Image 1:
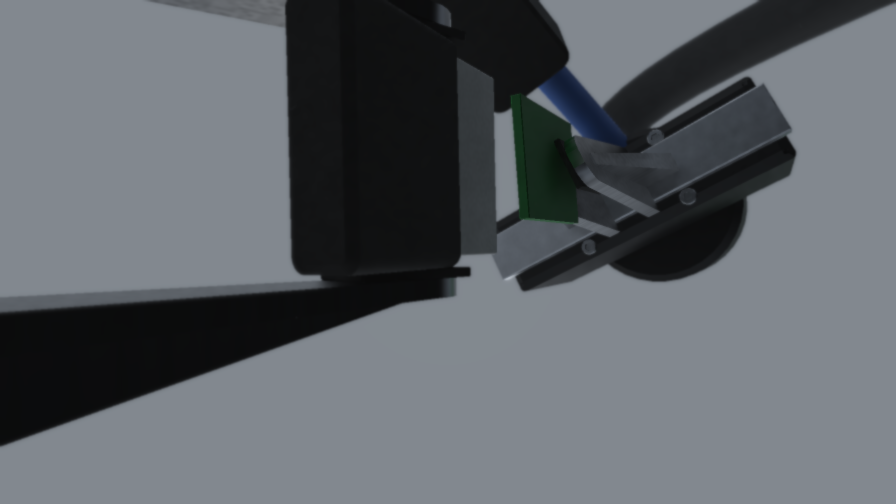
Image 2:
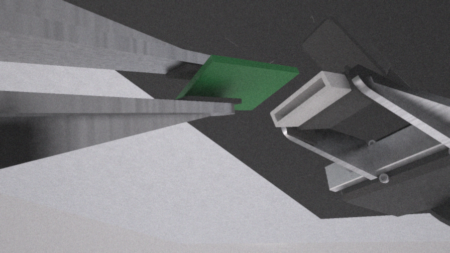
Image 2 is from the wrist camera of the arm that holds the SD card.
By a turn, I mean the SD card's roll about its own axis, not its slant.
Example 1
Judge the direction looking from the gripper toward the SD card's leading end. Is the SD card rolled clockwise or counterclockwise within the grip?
counterclockwise
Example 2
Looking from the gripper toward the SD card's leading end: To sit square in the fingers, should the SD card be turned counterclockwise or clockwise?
clockwise
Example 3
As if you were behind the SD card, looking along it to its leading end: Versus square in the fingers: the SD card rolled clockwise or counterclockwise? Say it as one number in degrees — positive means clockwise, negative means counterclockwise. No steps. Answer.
-22
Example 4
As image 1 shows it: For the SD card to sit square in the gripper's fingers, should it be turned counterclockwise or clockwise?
counterclockwise
